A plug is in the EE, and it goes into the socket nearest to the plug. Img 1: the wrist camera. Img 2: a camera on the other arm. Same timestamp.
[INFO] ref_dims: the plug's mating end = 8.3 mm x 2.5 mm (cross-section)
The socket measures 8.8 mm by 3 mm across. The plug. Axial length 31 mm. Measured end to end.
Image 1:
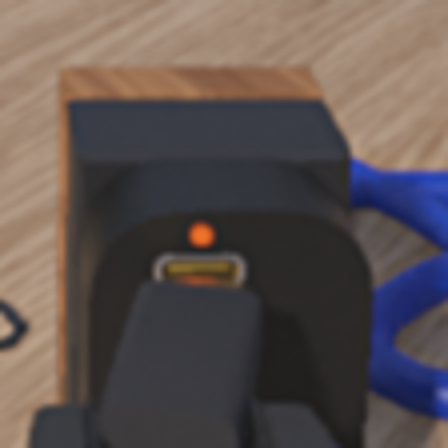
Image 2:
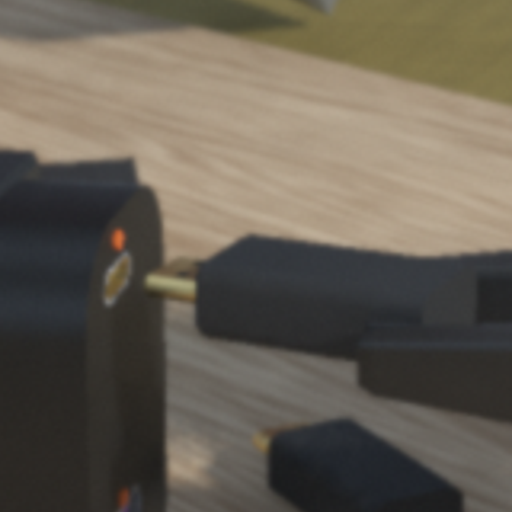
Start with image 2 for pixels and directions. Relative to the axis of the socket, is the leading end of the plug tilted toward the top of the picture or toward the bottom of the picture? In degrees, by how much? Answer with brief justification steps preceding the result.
Leading end at (163, 275)
30 mm back along its center line: (435, 316)
If it were straight, that would be at (460, 291)
The difference has a component of 25.3 px toward the bottom of the picture
At about 10.2 px/mm, that's 25.3 / 10.2 = 2.5 mm
Its back end leans asin(2.5 / 30) = 5° that way, so its leading end points toward the top of the picture
Answer: 5 degrees up

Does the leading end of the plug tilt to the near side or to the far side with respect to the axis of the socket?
far side

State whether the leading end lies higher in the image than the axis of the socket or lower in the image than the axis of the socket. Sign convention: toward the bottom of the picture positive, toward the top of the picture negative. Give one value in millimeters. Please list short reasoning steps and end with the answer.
Leading end at (163, 275), socket at (117, 278)
Gap along the axis ≈ 4.9 mm
Pushed straight in, it lands at (117, 273)
Its miss has a component of 5.6 px toward the top of the picture
Scale that way ≈ 9.51 px/mm
Offset = 5.6 / 9.51 = 0.6 mm
Answer: -0.6

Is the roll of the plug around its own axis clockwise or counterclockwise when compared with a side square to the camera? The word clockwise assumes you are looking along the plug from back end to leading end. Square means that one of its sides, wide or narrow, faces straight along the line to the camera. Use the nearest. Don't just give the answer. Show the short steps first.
Across its leading end, its midline runs from (162, 264) to (163, 287)
Square to the camera, that would run from (165, 263) to (161, 287)
So it's rolled about 22° counterclockwise
Answer: counterclockwise
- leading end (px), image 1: (207, 288)
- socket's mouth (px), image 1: (200, 271)
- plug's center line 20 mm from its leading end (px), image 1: (182, 385)
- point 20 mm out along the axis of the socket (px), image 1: (229, 368)
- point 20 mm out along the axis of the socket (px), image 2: (308, 289)
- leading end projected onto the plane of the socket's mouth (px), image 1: (200, 266)

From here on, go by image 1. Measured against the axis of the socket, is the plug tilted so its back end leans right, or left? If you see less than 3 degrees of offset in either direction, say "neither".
left
